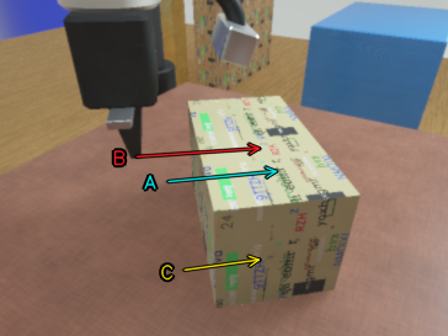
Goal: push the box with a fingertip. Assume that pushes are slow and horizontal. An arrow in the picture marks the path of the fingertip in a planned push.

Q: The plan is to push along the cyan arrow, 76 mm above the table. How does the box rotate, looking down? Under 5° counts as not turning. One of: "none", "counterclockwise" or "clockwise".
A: counterclockwise
